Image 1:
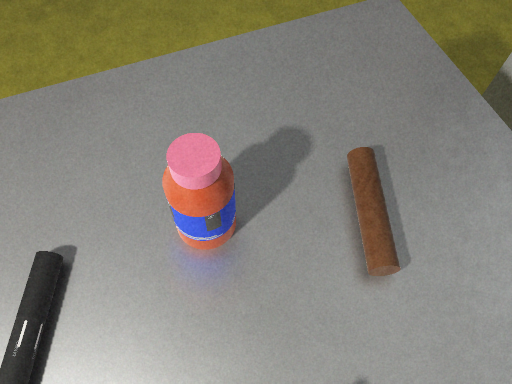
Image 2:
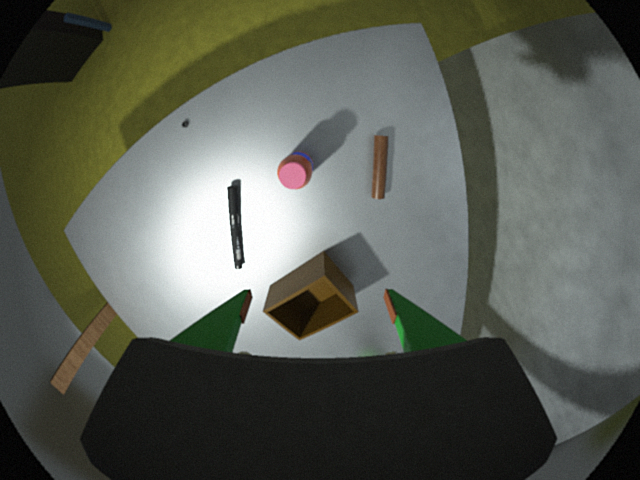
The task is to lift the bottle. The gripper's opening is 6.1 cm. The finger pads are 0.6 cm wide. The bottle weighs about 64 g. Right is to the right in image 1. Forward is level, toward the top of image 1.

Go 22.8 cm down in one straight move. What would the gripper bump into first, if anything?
The bottle
